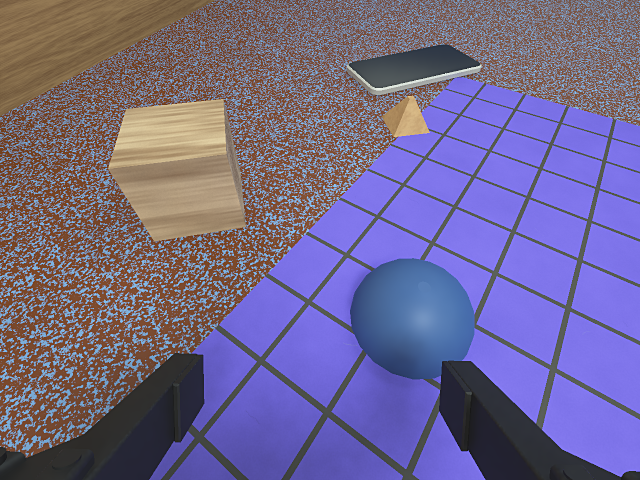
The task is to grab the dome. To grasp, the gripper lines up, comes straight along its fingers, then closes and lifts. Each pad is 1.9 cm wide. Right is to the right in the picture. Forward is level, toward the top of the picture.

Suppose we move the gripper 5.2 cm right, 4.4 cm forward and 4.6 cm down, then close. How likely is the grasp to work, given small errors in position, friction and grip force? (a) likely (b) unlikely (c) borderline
c

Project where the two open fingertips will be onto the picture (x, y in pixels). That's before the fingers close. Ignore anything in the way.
[340, 319] and [492, 323]
